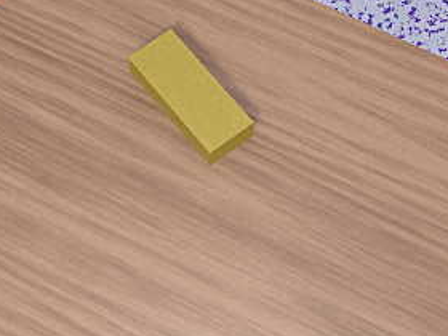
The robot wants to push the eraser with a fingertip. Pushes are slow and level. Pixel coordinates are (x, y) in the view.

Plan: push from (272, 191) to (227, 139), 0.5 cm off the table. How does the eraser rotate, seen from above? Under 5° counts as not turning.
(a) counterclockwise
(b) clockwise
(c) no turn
c
